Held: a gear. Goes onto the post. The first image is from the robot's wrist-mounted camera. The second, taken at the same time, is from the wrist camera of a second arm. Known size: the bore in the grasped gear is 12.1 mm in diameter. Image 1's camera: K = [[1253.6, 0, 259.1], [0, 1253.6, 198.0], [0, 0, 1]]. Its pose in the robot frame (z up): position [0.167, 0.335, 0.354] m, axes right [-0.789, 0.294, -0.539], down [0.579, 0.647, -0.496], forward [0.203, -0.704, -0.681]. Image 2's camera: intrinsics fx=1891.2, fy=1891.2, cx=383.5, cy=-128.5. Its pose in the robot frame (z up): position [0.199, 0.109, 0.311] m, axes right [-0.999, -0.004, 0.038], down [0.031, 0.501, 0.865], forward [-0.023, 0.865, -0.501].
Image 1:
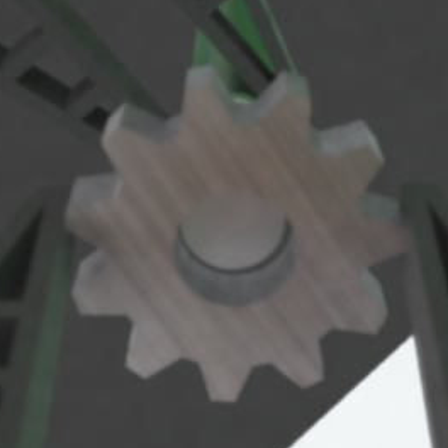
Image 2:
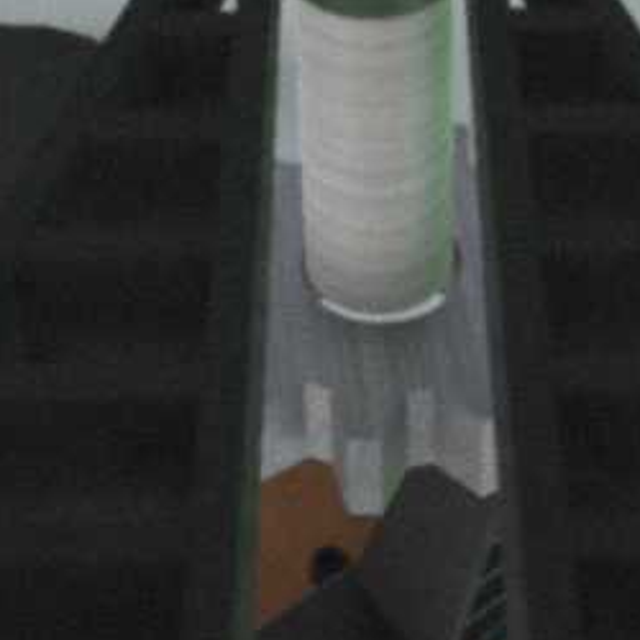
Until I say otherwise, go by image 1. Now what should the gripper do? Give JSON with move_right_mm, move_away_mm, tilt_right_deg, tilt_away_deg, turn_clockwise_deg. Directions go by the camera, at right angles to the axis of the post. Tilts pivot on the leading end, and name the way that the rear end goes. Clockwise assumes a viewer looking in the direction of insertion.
{"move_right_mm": -0.3, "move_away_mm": 0.1, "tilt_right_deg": 0, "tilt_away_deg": 0, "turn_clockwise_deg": 0}
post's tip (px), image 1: [232, 221]
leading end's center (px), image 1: [235, 221]
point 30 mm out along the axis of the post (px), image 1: [232, 359]
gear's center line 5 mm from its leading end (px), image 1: [235, 240]
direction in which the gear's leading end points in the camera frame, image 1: [-0.02, -0.35, 0.94]
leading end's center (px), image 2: [382, 261]
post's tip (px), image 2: [378, 260]
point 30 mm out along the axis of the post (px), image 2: [384, 522]
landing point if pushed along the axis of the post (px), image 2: [382, 259]
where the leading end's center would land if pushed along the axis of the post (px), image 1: [235, 220]
